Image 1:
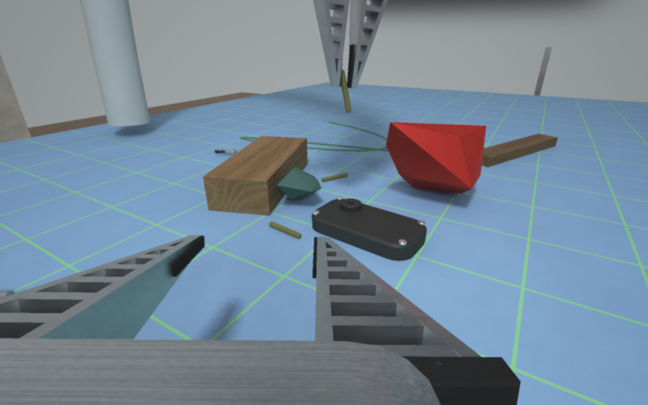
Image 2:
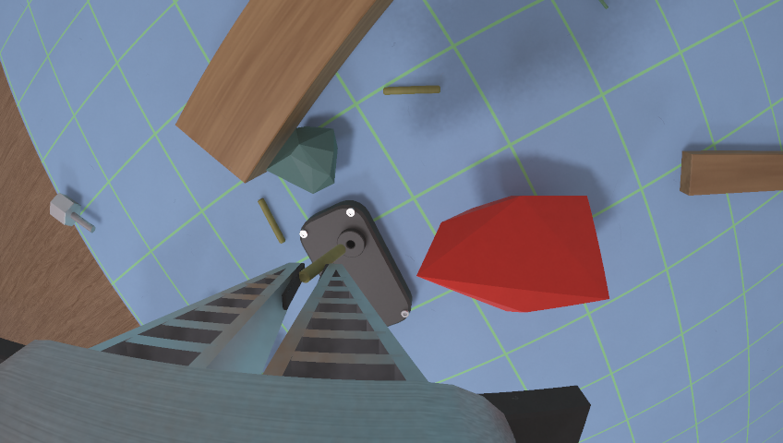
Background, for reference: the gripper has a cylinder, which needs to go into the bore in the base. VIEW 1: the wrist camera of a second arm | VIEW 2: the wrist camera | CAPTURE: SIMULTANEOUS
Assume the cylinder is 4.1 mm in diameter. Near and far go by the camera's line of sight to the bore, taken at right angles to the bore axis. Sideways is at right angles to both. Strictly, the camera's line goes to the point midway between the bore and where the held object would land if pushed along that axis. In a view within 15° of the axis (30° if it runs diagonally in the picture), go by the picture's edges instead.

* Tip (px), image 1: x=348, y=112
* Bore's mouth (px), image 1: x=351, y=202
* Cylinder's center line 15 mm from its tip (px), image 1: x=345, y=90
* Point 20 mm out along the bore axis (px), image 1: x=352, y=176
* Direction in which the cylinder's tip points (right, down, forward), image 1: [0.21, 0.86, 0.46]
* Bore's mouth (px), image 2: x=350, y=244
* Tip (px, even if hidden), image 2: x=341, y=248
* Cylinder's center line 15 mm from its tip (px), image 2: x=322, y=262
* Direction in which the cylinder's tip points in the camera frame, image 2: [0.31, -0.26, 0.92]
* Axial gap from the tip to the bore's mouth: 60 mm
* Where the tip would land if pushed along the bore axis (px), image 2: x=368, y=203
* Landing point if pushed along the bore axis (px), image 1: x=346, y=189
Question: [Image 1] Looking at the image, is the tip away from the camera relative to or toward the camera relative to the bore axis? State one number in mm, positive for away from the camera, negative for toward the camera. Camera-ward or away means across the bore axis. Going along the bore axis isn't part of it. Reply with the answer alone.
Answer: 24
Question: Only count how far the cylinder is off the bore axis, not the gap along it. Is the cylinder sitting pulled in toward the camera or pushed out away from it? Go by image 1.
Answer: Pushed out away from the camera, 24 mm.
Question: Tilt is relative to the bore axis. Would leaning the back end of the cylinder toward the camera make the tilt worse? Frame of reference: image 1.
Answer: Yes
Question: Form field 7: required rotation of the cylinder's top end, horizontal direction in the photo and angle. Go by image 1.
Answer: Right, 12°
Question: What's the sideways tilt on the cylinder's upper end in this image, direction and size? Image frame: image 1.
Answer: Left, 12°
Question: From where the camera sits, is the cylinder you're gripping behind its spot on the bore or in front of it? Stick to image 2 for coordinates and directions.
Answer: In front
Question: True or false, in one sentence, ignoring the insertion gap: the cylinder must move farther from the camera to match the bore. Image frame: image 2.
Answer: True, it must move farther from the camera.
